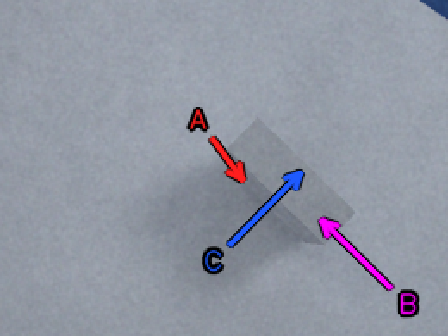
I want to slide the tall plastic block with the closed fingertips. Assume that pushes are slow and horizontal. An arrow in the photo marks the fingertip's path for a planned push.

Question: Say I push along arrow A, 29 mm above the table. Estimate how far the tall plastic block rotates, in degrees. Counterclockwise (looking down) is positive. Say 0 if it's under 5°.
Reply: 17
